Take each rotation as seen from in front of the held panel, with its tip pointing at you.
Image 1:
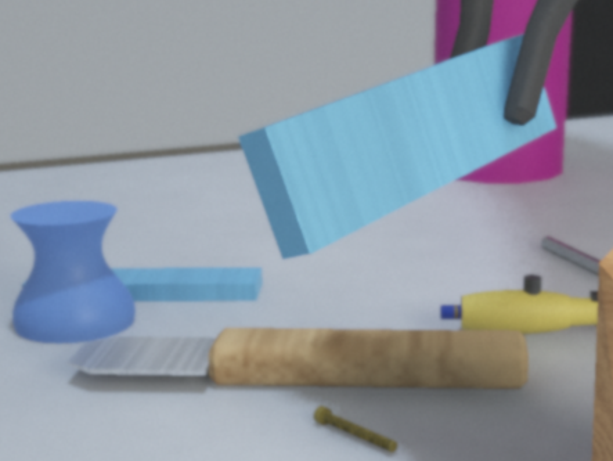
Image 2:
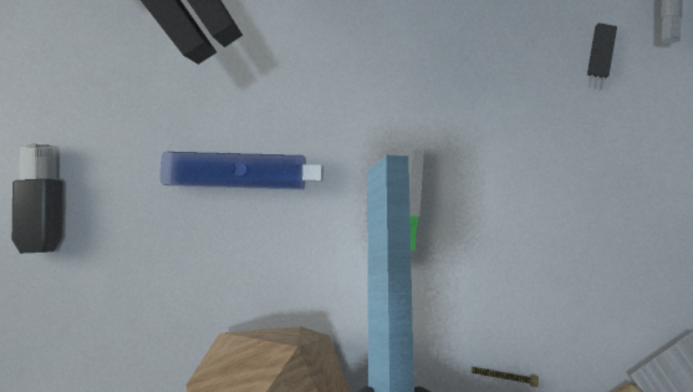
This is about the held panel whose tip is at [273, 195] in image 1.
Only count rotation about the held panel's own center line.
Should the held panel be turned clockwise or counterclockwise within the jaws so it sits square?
Clockwise

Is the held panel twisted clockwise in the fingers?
No

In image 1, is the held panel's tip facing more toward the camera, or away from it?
Toward
